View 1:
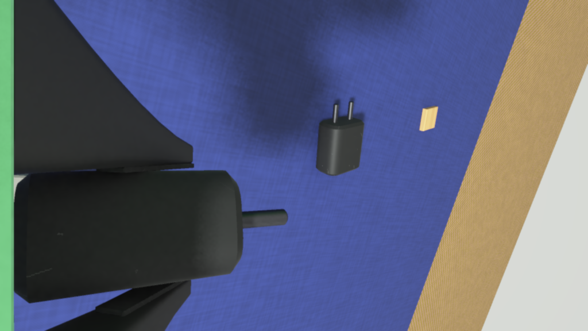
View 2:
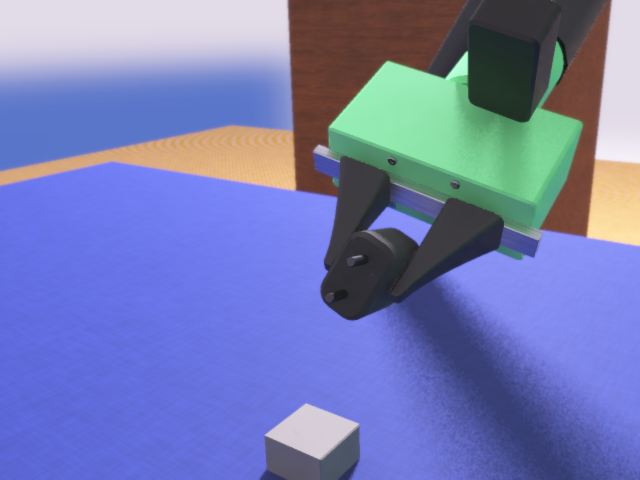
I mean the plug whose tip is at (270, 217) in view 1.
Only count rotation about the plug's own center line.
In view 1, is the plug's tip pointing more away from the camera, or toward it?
away

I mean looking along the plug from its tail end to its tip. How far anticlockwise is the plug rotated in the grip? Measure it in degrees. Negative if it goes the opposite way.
11
